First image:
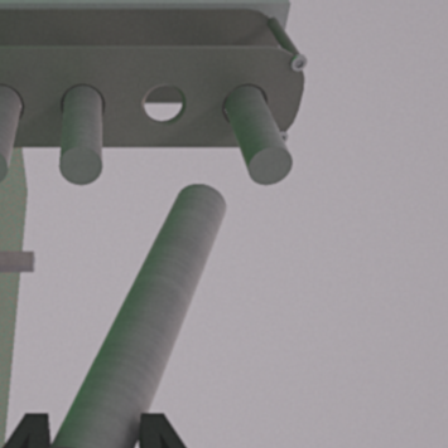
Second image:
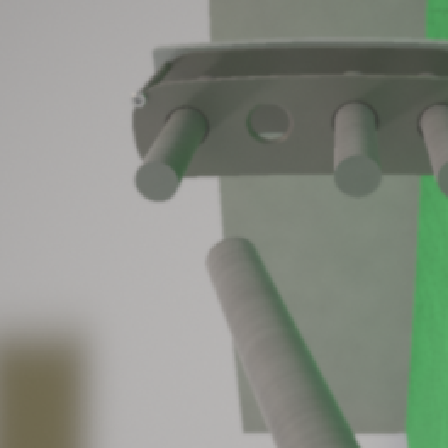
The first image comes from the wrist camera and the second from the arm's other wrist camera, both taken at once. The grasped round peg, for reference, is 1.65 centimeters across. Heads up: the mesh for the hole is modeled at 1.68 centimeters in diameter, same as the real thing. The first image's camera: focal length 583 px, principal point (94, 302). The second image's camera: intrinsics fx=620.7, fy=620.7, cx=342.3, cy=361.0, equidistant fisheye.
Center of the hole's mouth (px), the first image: (163, 105)
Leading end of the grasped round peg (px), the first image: (200, 206)
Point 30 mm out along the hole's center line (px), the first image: (170, 138)
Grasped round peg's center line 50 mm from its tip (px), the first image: (154, 309)
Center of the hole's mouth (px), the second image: (269, 123)
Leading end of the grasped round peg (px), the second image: (231, 260)
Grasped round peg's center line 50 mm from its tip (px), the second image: (278, 364)
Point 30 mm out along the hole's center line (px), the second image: (261, 152)
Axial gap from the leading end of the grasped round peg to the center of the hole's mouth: 90.5 mm
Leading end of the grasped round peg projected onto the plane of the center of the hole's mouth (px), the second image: (263, 142)
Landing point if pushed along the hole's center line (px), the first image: (173, 86)
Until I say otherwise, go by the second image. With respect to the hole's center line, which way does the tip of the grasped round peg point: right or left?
Left
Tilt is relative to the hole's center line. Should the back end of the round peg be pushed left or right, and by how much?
Left, 20°
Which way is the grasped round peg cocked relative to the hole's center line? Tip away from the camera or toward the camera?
Away
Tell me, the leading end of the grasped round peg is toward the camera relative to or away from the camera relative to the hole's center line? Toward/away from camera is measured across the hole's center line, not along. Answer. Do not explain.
Away
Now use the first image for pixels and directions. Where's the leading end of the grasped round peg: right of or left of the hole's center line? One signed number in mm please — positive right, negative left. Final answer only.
5.6
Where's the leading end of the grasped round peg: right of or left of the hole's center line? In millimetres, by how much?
Right, 5.6 mm
